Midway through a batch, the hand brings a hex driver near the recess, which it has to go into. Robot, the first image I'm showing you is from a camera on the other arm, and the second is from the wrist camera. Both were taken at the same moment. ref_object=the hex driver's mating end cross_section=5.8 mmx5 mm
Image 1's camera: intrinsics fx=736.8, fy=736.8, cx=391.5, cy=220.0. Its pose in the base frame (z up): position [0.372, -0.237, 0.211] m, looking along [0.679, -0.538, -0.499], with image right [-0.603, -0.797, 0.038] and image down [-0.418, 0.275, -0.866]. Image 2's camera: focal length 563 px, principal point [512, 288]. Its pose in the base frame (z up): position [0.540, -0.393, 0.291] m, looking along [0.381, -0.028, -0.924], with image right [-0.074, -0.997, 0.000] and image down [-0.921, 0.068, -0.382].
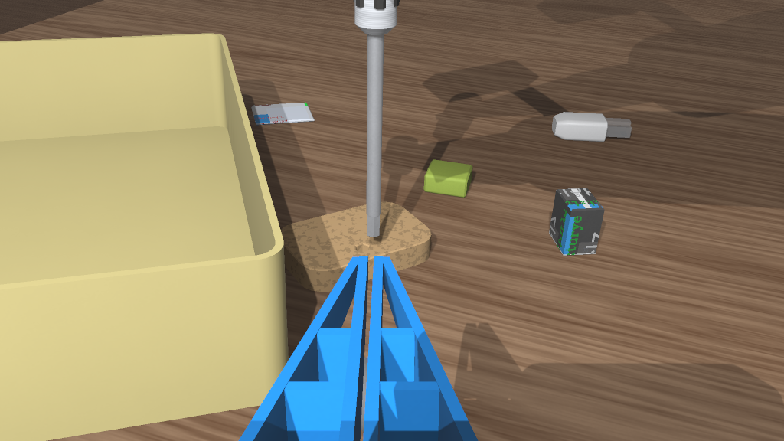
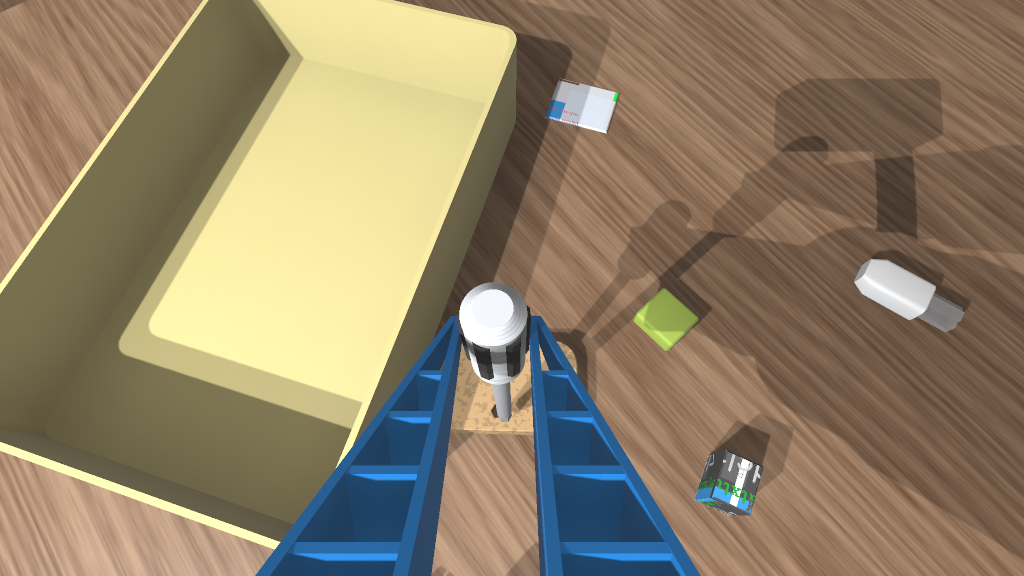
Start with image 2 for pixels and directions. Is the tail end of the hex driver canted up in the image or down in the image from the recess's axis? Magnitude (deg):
Up, 1 degree
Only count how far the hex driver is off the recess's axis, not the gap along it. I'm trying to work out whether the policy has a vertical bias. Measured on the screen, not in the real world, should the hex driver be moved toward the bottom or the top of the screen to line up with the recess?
Top
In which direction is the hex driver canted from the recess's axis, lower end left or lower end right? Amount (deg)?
Right, 1 degree
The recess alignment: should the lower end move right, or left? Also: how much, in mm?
Left, 3 mm
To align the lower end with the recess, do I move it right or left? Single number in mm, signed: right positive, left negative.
-3
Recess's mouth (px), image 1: [362, 247]
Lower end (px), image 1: [373, 234]
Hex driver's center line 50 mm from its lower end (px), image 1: [374, 120]
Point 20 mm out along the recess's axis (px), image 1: [363, 205]
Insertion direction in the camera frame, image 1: [-0.04, 0.87, 0.50]
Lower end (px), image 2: [504, 416]
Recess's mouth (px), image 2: [498, 410]
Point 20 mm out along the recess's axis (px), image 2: [497, 401]
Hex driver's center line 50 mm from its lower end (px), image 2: [501, 388]
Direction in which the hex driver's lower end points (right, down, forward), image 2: [0.01, 0.39, 0.92]
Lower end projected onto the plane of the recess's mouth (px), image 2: [505, 419]
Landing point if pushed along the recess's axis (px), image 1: [372, 250]
